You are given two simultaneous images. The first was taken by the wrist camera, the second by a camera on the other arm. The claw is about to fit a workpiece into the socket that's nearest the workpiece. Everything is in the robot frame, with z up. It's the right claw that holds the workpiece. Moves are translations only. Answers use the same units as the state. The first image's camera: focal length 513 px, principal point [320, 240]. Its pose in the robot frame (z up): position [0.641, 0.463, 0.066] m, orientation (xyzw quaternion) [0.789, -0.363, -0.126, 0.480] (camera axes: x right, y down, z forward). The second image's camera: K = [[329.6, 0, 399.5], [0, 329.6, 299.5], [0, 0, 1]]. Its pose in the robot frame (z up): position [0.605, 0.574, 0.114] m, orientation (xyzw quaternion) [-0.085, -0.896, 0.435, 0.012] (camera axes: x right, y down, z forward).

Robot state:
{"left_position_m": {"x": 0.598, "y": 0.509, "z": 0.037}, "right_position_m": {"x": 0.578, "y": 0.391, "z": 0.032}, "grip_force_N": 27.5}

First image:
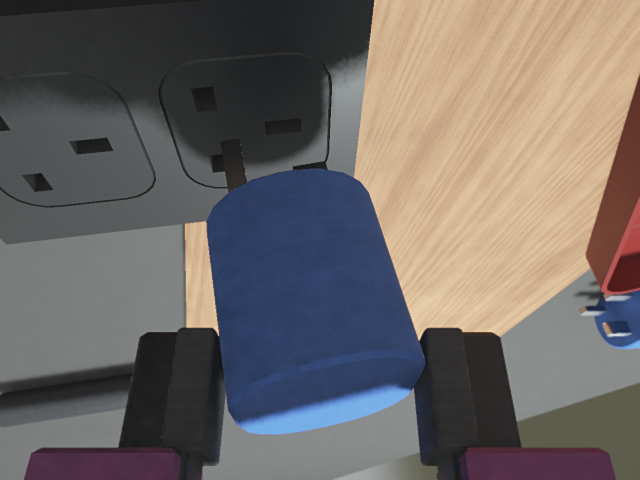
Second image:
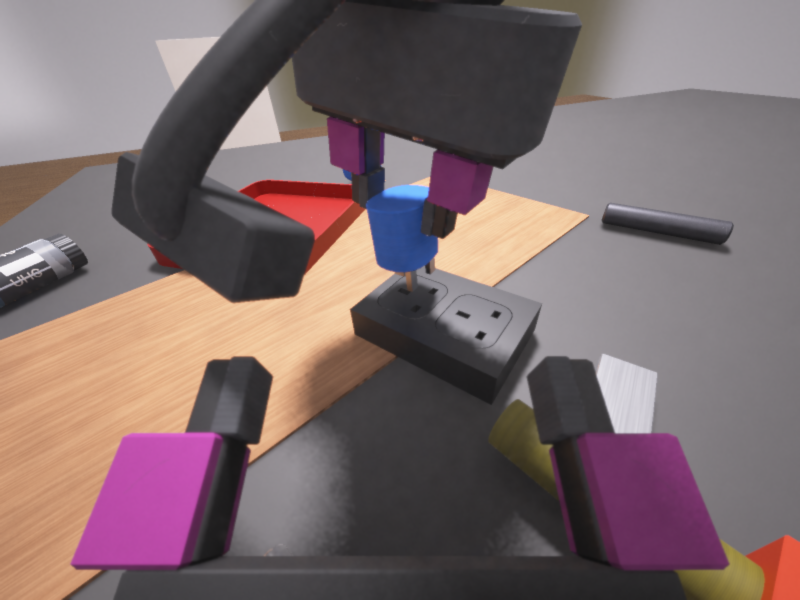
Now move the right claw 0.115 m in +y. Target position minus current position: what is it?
{"x": 0.000, "y": 0.115, "z": 0.000}
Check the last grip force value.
27.5 N
